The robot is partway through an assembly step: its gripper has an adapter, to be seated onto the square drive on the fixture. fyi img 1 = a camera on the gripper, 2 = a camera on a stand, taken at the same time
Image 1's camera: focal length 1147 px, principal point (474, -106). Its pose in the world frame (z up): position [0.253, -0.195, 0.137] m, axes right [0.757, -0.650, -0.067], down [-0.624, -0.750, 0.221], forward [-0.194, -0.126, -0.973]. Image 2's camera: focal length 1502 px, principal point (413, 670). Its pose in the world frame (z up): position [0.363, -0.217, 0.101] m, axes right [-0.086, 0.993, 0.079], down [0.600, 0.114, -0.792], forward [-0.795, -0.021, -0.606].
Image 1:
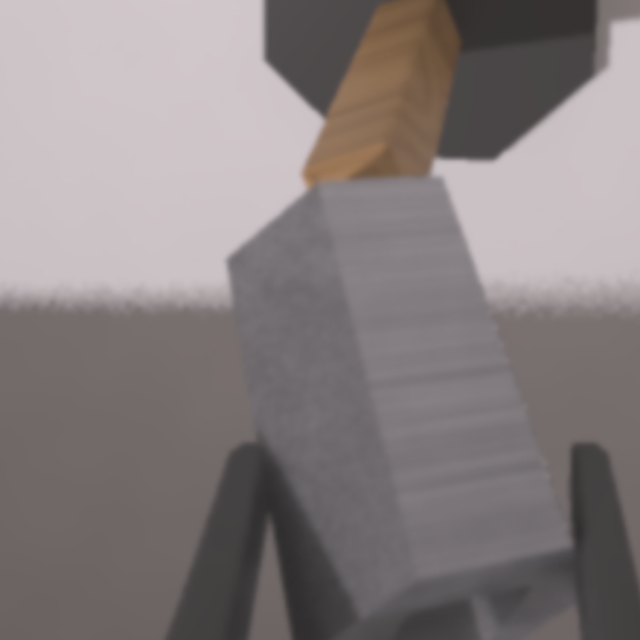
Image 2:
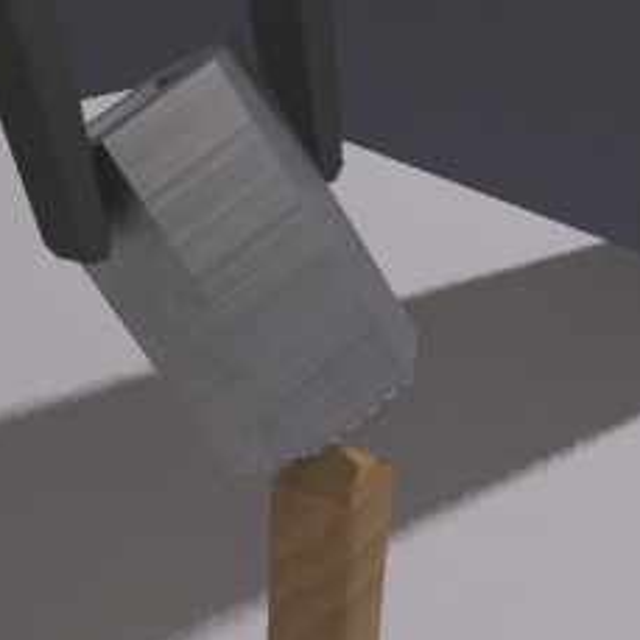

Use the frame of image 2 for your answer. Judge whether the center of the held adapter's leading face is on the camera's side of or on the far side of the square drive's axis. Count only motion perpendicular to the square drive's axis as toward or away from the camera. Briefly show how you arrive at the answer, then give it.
Image 2: leading end at (326, 403), square drive at (333, 462)
Image 1: leading end at (351, 247), square drive at (358, 204)
Let g be the gap along the axis, d the offset away from image 2's camera, and s the offset to the right in image 2
s ≈ -1.3 mm
In image 2 it looks 7.5 mm out along the axis: 0.87 g + 0.49 d = 7.5
In image 1 it looks 5.1 mm out along the axis: 0.49 g + 0.79 d - 0.37 s = 5.1
Solving: g = 8.2 mm, d = 0.8 mm
Answer: far side

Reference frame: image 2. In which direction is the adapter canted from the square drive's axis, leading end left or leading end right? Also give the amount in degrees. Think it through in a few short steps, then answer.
Leading end at (326, 403)
30 mm back along its center line: (194, 204)
If it were straight, that would be at (337, 176)
The difference has a component of 143.6 px left
At about 8.37 px/mm, that's 143.6 / 8.37 = 17.2 mm
Its back end leans asin(17.2 / 30) = 35° that way, so its leading end points right
Answer: right, 35°

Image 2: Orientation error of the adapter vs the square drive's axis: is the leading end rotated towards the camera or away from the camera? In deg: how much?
towards, 6°

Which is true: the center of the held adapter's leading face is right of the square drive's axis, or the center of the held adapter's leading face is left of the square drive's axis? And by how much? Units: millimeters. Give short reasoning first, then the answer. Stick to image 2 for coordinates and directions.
Leading end at (326, 403), square drive at (333, 462)
Gap along the axis ≈ 8.2 mm
Pushed straight on, it lands at (323, 458)
Its miss has a component of 9.8 px left
Scale that way ≈ 7.48 px/mm
Offset = 9.8 / 7.48 = 1.3 mm
Answer: left, 1.3 mm

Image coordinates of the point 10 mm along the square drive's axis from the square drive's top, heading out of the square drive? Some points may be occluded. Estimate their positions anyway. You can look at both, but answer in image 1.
(344, 244)

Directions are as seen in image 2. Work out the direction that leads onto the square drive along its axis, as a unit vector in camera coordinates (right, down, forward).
[-0.08, 0.79, 0.61]

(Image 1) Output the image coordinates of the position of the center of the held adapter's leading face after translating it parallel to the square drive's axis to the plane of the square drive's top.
(361, 214)

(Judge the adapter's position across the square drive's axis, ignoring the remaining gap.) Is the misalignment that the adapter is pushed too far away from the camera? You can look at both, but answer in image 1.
Yes

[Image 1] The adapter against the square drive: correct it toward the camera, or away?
toward the camera

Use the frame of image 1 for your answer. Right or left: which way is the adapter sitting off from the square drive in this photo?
right
